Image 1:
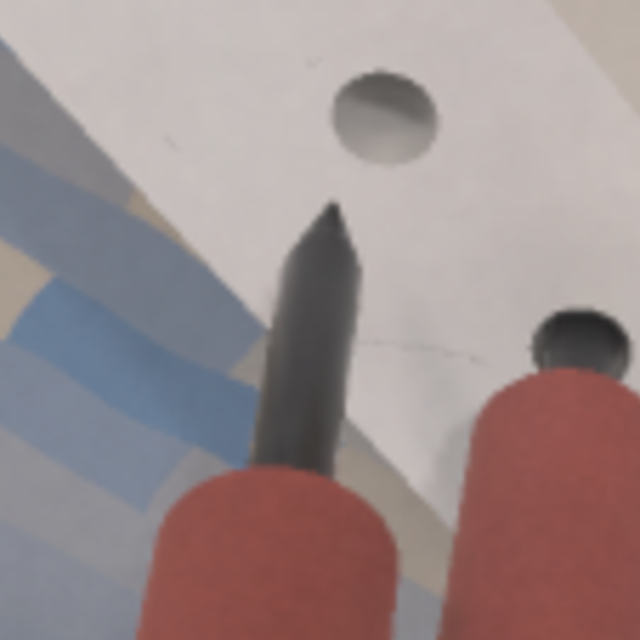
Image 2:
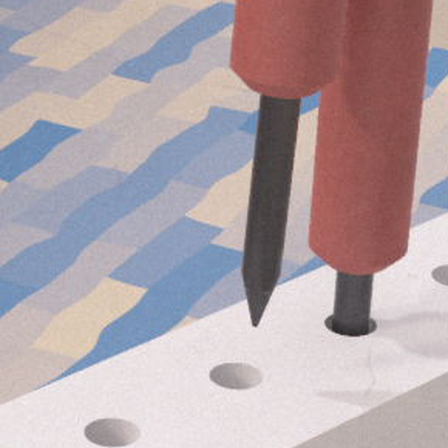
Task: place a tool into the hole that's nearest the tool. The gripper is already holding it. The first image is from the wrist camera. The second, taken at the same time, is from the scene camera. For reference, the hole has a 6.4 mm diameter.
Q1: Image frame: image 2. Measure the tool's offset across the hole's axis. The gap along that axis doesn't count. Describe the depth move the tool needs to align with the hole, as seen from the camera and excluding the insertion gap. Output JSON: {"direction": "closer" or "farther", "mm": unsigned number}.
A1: {"direction": "farther", "mm": 1.8}

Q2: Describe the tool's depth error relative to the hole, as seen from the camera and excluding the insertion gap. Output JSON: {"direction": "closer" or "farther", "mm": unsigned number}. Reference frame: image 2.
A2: {"direction": "closer", "mm": 1.8}

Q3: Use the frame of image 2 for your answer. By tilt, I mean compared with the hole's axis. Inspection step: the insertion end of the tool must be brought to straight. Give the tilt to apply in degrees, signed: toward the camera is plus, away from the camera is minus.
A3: -3°

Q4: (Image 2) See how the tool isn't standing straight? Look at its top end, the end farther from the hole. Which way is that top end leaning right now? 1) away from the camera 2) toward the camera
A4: 1

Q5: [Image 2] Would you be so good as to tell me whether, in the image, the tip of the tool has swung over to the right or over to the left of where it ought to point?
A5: It has swung 2° over to the left.

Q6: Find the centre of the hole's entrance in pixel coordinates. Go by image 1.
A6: (385, 119)

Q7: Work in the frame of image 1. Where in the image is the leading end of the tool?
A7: (332, 205)

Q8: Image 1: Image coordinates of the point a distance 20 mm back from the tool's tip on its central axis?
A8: (299, 421)

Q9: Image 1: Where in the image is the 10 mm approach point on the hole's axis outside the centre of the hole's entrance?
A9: (363, 206)

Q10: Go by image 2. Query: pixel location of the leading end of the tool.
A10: (254, 325)

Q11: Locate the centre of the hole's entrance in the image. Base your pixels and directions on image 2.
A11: (236, 376)

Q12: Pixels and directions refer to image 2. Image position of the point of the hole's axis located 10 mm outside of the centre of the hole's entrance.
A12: (241, 300)

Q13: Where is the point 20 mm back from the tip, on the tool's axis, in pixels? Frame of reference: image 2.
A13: (273, 163)

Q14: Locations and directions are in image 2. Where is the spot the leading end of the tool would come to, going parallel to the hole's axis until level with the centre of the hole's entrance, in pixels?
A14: (250, 384)

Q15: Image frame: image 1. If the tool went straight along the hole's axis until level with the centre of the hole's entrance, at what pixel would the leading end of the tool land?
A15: (350, 138)
